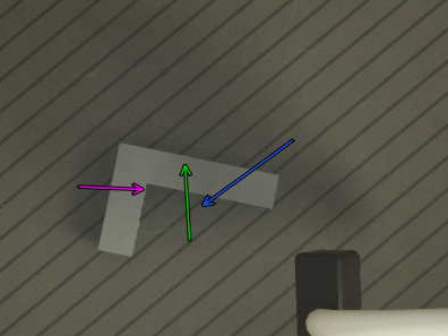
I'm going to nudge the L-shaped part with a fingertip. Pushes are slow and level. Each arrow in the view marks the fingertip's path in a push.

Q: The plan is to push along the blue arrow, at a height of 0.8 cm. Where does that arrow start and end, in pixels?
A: From (292, 140) to (203, 205)

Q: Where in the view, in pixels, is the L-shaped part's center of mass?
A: (172, 189)

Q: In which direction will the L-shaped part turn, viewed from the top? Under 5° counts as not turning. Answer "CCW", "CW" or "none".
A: CW
